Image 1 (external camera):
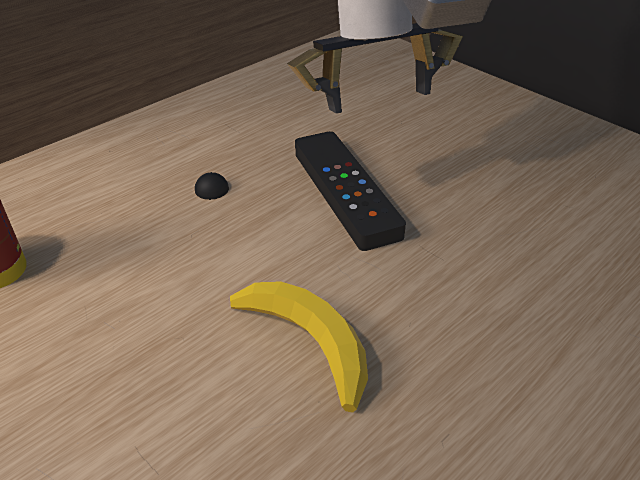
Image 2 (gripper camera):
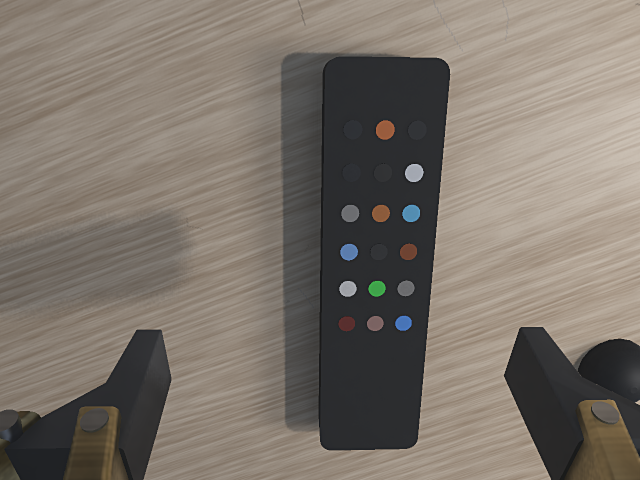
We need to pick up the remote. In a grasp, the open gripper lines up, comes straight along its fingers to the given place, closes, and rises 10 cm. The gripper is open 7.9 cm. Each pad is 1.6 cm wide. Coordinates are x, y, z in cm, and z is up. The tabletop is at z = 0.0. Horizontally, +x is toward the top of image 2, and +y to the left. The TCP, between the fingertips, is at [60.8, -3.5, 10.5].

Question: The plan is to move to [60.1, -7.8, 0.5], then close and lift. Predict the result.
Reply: A finger hits the remote on the way in.

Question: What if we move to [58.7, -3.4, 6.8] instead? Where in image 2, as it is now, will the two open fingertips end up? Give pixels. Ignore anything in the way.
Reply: [198, 349] and [451, 347]

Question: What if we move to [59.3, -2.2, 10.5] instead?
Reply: [116, 411] and [450, 406]

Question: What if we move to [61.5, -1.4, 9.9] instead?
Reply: [80, 315] and [417, 313]

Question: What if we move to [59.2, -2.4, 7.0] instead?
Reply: [164, 338] and [423, 336]
